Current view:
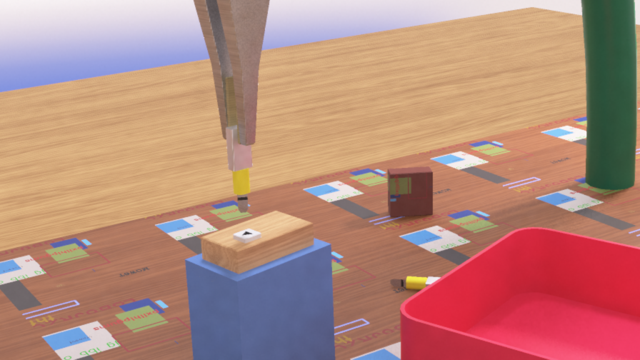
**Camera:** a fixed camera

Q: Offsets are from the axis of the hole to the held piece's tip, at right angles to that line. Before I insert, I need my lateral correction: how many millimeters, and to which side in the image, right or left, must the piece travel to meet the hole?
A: 1 mm, right
